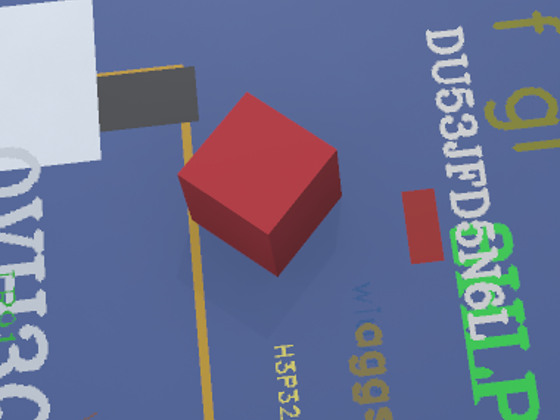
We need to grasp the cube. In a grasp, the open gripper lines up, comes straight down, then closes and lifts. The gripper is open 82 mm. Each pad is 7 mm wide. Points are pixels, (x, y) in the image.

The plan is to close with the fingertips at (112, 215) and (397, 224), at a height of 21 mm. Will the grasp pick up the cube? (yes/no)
no
